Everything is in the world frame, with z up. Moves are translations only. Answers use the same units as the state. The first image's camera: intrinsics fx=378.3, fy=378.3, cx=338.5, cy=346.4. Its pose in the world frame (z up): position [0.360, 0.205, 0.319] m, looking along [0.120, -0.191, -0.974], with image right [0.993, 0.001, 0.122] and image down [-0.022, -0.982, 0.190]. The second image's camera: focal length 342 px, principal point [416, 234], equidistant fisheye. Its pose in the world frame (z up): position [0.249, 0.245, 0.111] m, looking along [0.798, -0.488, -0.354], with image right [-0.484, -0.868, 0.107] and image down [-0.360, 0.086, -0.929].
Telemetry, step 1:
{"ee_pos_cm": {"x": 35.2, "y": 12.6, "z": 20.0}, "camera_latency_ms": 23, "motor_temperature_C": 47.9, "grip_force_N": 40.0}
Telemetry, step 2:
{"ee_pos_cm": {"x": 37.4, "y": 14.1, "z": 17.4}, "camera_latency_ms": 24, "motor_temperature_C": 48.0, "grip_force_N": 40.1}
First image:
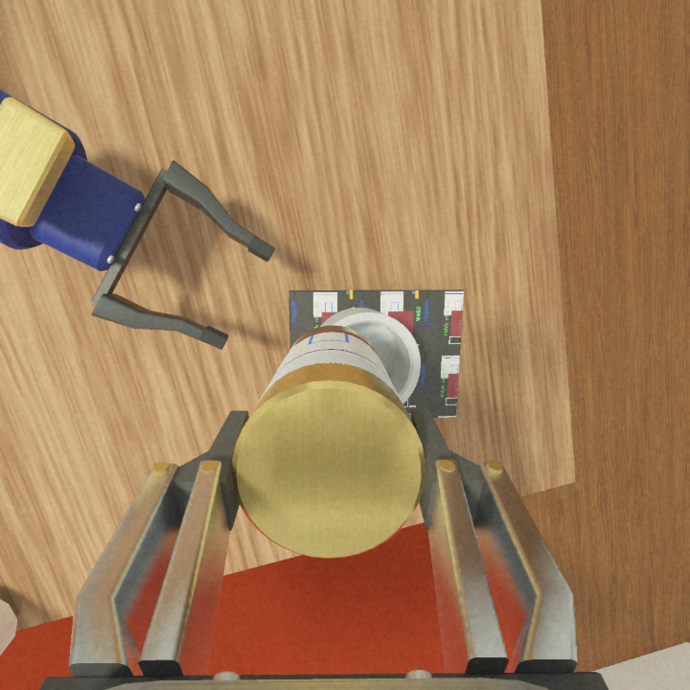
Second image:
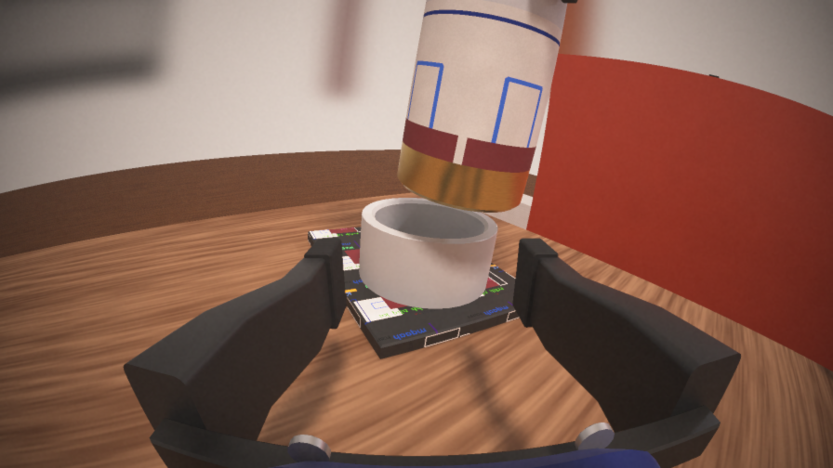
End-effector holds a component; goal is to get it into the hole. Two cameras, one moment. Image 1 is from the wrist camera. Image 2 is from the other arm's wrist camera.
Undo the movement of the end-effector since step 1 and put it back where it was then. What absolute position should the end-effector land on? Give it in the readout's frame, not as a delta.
{"x": 35.2, "y": 12.6, "z": 20.0}
